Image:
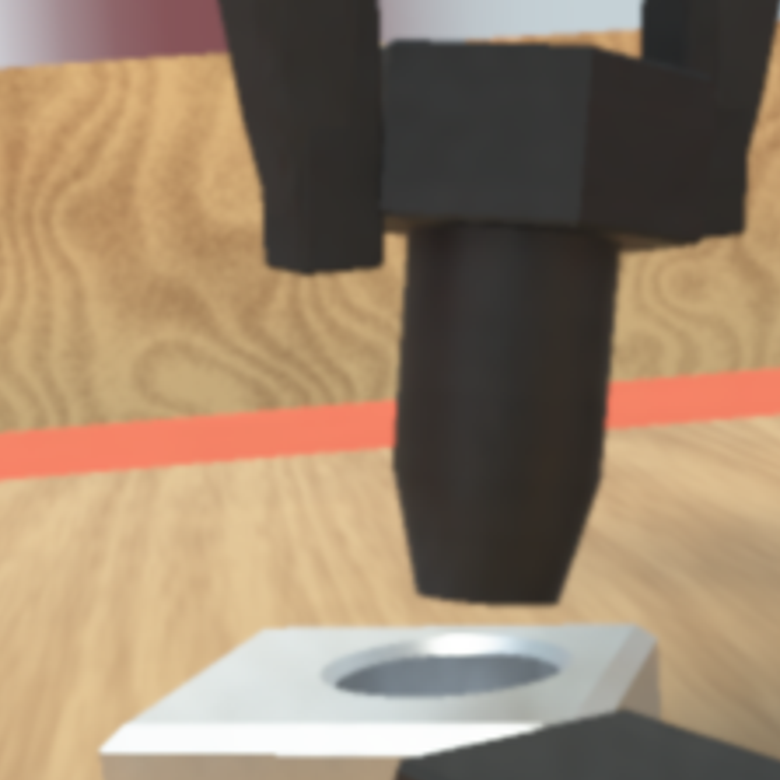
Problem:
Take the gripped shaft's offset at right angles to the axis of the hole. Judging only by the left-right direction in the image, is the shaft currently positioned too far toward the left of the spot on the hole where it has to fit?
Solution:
No
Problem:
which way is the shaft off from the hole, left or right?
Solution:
right
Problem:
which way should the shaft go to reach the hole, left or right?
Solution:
left
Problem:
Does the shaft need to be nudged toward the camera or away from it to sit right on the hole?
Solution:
Away from it
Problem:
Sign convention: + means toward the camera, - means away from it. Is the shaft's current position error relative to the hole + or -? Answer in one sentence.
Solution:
The error is +.
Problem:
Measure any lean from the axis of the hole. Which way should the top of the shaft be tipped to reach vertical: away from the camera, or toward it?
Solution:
toward
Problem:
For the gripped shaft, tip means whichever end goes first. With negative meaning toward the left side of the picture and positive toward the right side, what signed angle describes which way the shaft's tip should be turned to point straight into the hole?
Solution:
+8°
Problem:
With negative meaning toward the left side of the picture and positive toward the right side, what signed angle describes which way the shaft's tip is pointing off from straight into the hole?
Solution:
-8°
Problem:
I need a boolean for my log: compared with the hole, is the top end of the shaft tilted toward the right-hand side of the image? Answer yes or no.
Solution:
yes
